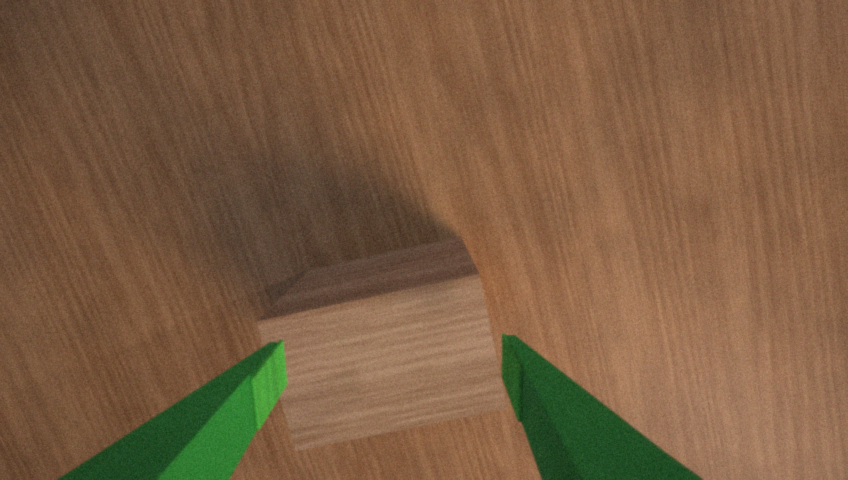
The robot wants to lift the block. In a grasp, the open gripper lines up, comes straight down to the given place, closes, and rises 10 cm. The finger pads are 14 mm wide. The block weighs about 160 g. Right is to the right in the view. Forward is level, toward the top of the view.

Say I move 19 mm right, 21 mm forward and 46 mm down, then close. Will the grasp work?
No

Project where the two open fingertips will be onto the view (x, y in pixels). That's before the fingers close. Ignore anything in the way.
[369, 257] and [531, 252]

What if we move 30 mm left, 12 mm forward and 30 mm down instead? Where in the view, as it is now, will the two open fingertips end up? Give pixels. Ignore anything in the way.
[223, 290] and [401, 285]

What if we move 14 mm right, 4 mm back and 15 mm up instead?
[321, 404] and [565, 397]

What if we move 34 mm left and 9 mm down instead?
[183, 348] and [384, 342]

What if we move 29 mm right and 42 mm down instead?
[394, 311] and [557, 307]

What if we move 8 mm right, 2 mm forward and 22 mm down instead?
[330, 325] and [515, 320]

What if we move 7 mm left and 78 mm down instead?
[322, 285] and [456, 281]

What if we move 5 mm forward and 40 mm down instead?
[317, 300] and [483, 295]
